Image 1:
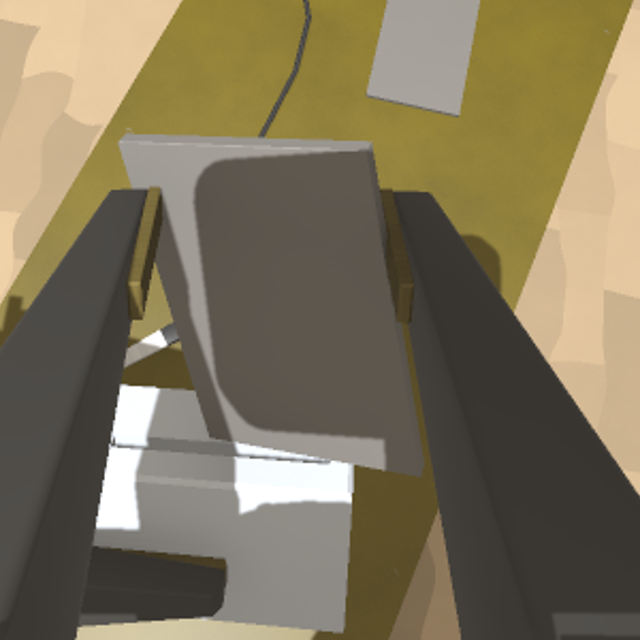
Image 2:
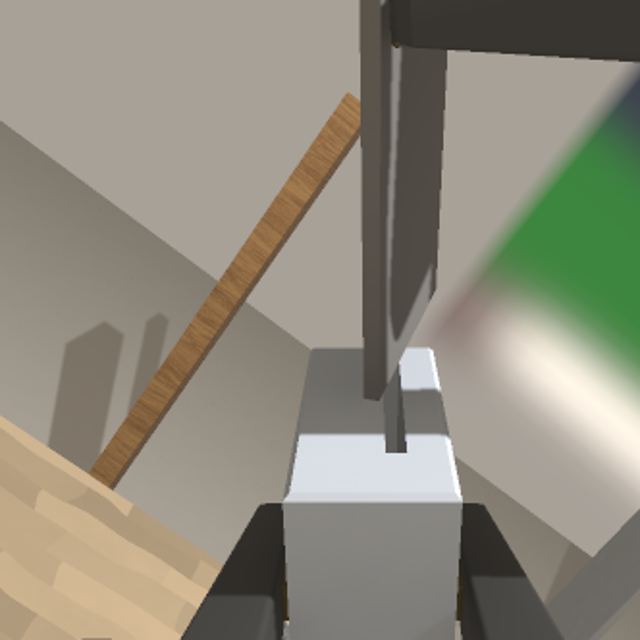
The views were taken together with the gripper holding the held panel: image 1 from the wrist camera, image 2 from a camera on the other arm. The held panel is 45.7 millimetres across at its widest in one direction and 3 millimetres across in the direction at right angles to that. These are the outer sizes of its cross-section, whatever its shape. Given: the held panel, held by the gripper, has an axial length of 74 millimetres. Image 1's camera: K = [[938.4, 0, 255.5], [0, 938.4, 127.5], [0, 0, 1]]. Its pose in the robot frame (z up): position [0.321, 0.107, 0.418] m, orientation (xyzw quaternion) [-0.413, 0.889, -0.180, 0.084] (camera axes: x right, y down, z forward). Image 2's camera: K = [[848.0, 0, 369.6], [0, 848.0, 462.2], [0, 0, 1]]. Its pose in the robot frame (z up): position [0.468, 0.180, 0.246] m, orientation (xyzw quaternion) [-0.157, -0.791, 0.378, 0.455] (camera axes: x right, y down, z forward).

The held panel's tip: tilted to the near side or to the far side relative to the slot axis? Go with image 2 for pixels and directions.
far side

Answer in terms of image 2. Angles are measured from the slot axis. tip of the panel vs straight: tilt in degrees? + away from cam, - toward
+11°

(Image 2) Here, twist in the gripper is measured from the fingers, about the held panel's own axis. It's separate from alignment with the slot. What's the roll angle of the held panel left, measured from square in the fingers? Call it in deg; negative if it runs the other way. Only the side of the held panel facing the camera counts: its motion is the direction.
22

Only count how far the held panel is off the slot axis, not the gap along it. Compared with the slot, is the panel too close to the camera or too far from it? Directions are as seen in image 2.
Too far

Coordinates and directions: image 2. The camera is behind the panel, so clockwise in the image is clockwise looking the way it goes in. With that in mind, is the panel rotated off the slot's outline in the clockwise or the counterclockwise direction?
It's rotated off in the clockwise direction.

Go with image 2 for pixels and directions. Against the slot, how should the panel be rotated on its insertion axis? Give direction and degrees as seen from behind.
Anticlockwise 16°
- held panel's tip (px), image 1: (312, 451)
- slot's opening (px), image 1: (220, 449)
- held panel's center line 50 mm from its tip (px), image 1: (265, 255)
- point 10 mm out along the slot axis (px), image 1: (218, 415)
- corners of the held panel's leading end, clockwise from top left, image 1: (215, 427), (424, 465), (420, 477), (209, 438)
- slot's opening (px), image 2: (392, 396)
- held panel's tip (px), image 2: (403, 339)
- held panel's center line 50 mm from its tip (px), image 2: (409, 72)
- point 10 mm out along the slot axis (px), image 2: (393, 344)
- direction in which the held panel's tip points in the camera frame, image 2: [0.00, 0.79, 0.62]
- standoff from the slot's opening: 4.4 mm
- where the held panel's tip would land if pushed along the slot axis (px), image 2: (403, 359)
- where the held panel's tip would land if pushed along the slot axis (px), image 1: (311, 466)

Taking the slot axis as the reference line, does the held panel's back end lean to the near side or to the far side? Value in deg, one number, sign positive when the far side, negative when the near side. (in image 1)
1

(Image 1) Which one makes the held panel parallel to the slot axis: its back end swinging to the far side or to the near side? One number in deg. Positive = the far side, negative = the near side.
-1

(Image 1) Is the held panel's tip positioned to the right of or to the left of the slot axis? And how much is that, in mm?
right, 19.1 mm

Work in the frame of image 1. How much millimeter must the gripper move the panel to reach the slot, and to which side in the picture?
19.1 mm to the left
